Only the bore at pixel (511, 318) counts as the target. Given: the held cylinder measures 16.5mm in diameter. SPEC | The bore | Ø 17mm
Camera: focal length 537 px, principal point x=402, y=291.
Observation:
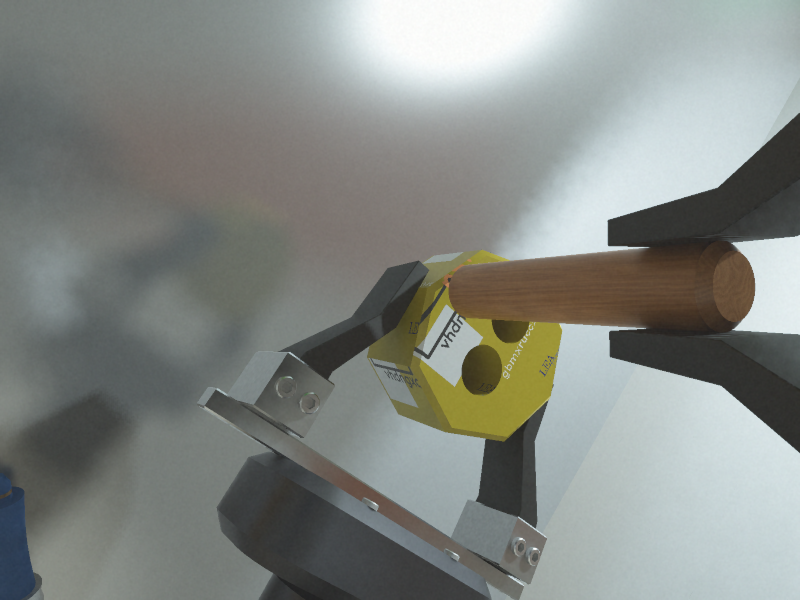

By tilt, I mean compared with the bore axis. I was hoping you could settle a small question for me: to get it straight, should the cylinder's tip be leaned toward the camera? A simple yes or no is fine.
Yes

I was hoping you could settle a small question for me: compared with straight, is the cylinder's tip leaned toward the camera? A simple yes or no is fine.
No

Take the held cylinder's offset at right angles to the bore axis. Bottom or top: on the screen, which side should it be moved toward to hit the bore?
bottom

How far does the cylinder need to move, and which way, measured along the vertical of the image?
9 mm toward the bottom

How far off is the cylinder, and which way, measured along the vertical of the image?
9 mm toward the top

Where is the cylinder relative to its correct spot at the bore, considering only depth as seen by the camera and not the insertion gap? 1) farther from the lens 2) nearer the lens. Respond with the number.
2

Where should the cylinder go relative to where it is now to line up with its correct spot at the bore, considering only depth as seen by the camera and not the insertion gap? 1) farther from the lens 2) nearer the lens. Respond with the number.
1
